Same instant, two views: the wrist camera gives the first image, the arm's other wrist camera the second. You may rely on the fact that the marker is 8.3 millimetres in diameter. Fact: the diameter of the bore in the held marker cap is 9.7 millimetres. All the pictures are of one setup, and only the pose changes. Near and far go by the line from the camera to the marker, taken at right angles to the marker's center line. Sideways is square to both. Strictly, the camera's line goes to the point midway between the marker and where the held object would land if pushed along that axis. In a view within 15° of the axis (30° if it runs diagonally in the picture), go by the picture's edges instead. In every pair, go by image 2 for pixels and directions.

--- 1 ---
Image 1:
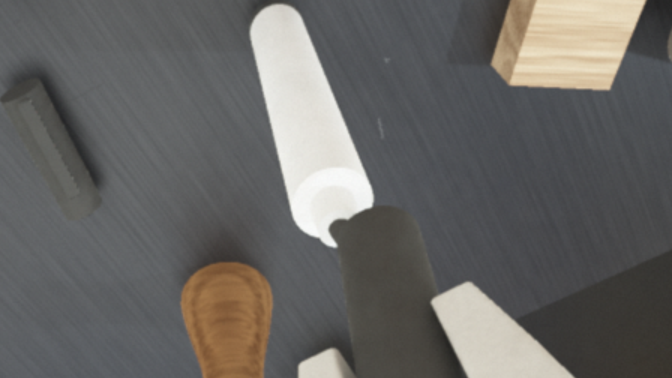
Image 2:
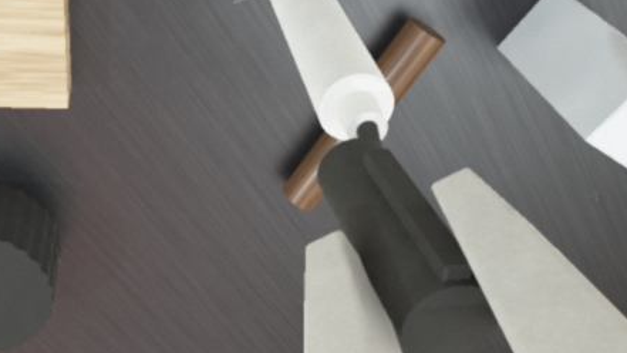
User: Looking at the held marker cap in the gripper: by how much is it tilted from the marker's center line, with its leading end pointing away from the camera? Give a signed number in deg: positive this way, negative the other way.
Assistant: 1
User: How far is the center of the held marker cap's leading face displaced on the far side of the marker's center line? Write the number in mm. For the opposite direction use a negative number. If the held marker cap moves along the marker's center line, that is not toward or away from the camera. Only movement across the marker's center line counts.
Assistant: 0.7
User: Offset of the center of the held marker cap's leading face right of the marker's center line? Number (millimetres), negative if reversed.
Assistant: -5.3
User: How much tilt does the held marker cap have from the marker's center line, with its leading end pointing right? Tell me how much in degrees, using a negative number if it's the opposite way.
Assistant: -5
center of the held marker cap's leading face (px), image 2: (352,169)
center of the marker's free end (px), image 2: (374,144)
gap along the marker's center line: 3.3 mm

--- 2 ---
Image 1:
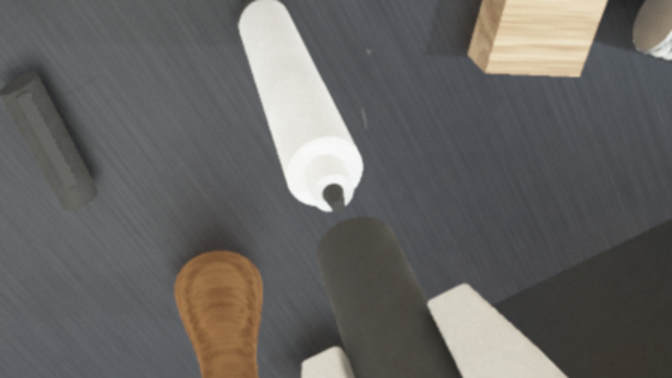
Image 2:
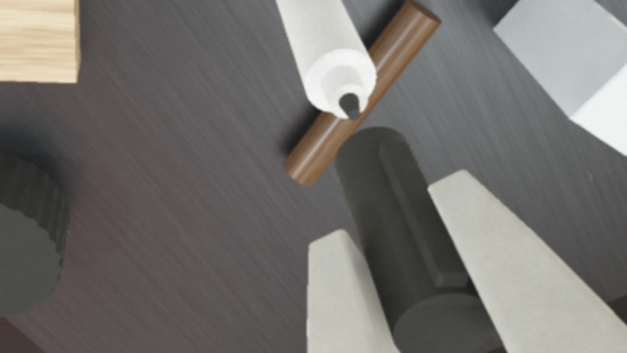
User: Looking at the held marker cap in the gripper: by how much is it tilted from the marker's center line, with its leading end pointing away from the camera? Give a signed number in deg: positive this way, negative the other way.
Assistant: 0
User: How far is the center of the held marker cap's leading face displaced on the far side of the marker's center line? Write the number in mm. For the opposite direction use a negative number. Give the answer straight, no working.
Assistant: 0.0
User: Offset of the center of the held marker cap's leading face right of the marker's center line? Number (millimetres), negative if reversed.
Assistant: 0.0
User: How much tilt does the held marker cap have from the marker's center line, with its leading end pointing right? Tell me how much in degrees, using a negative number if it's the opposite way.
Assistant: 0
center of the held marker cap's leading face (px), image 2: (372,157)
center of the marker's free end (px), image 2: (354,115)
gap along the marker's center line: 15.4 mm

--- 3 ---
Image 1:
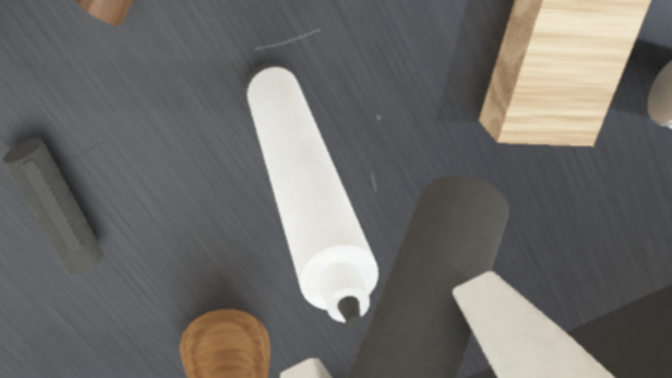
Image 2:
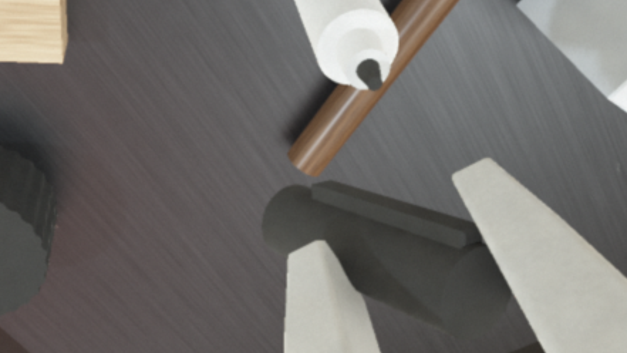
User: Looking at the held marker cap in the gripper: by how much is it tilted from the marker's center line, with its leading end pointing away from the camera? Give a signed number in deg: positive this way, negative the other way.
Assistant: 10
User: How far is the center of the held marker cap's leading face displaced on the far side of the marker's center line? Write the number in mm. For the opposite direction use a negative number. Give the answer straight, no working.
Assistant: 18.6
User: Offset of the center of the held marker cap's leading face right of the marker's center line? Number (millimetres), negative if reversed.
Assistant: -20.7
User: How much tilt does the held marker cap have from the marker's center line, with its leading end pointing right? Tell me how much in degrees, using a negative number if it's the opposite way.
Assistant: -32
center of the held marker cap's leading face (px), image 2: (291,219)
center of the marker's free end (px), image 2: (375,84)
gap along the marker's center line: 4.2 mm

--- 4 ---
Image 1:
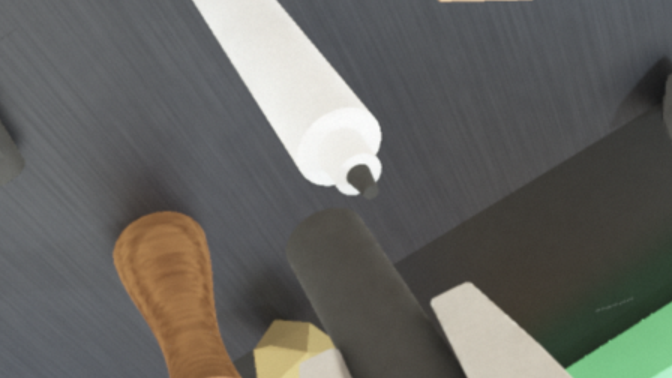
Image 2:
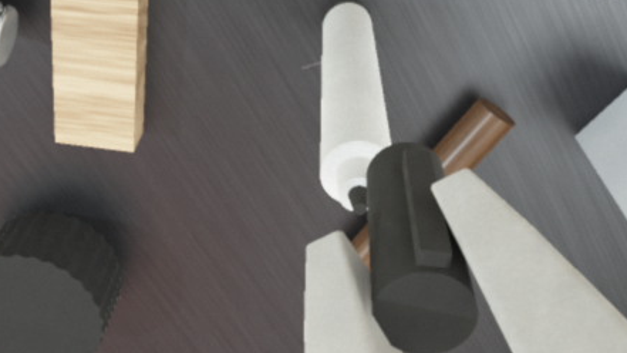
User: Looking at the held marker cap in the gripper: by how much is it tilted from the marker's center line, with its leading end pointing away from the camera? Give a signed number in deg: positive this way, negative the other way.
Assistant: 3
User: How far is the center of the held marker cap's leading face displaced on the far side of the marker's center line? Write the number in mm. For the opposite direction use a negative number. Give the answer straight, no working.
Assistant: -6.1
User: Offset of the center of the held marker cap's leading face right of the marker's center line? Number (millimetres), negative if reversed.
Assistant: 8.4
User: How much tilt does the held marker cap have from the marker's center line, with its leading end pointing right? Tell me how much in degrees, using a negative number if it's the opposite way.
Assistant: 1
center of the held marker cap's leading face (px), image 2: (404,175)
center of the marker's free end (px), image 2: (359,209)
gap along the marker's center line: 0.5 mm
